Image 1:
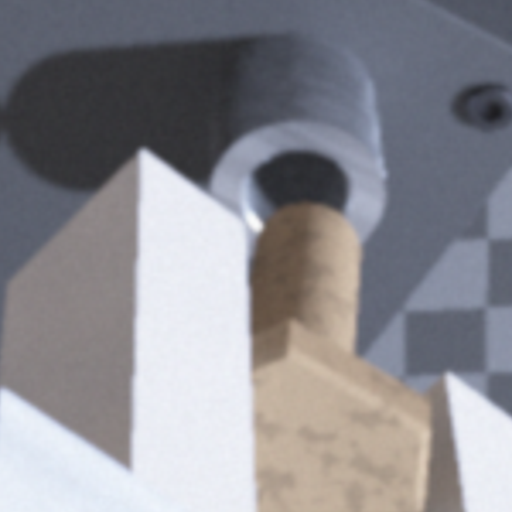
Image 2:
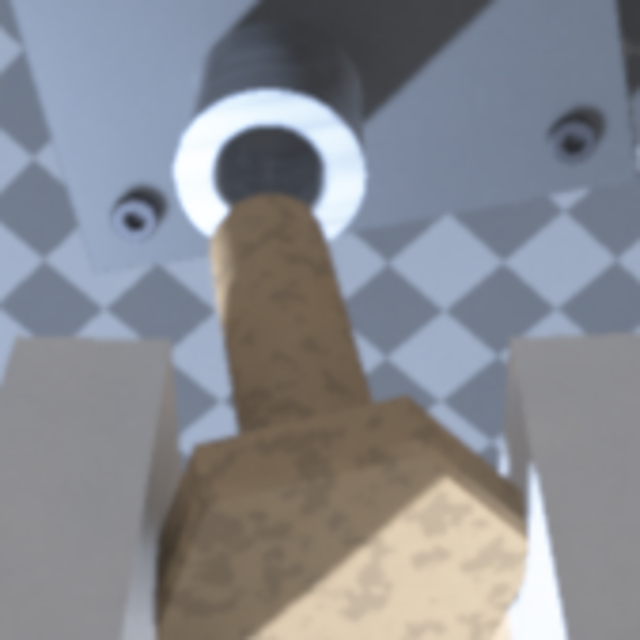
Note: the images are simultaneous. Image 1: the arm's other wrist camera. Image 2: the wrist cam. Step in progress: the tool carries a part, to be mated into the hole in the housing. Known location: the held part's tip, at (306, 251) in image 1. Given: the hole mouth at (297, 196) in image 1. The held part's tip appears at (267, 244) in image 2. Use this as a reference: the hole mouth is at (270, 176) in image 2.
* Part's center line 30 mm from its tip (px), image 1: (284, 457)
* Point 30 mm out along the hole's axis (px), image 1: (311, 430)
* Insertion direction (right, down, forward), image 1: [-0.01, -0.59, 0.81]
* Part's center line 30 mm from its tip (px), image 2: (333, 543)
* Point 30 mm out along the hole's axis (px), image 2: (250, 419)
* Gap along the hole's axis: 8.8 mm
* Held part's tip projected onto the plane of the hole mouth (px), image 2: (272, 185)
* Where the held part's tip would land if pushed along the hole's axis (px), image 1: (302, 188)

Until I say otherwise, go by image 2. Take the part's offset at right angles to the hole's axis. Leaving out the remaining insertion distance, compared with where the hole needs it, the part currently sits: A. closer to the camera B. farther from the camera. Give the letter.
B

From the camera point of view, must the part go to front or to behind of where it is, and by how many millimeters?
To front, 0.8 mm

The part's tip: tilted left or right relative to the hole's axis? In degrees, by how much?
Left, 9°

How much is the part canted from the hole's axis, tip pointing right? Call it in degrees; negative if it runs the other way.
-9
